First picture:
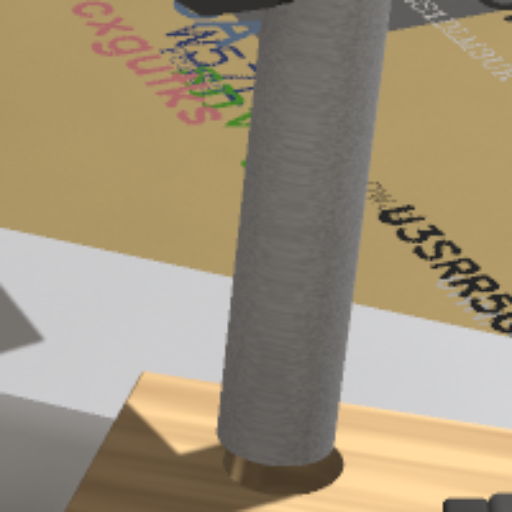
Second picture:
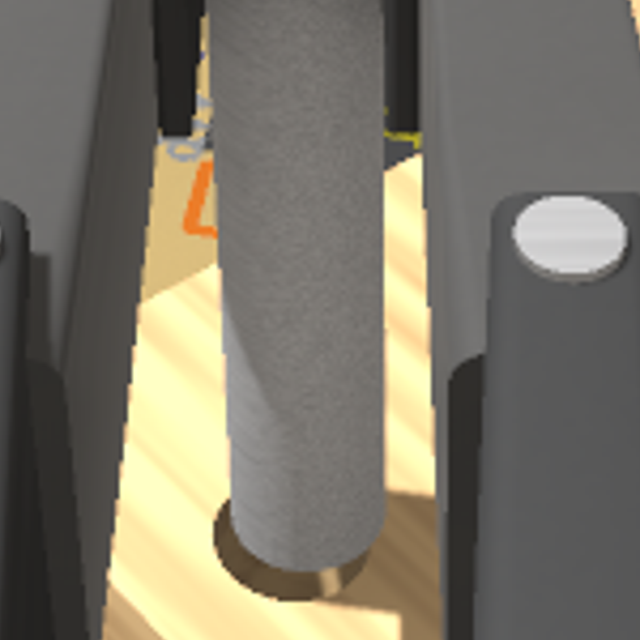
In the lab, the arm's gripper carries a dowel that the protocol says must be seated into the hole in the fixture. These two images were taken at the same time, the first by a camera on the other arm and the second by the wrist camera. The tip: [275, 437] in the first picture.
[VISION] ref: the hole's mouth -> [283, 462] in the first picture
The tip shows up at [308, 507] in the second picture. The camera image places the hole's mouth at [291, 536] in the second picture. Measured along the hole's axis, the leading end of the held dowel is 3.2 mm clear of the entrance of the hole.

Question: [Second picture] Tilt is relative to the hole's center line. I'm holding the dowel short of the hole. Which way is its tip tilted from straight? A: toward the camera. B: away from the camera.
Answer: B
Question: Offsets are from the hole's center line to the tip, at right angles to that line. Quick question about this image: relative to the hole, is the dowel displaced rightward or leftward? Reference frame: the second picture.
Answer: It's displaced rightward.
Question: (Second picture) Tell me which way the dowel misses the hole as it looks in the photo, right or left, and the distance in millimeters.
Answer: Right, 1.0 millimeters
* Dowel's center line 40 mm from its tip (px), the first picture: [321, 49]
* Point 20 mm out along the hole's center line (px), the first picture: [290, 283]
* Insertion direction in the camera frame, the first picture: [-0.03, 0.85, 0.53]
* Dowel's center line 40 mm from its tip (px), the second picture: [296, 75]
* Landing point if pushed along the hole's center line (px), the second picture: [305, 538]
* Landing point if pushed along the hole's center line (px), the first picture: [274, 464]
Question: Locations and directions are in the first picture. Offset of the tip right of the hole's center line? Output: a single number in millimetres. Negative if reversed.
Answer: -0.9
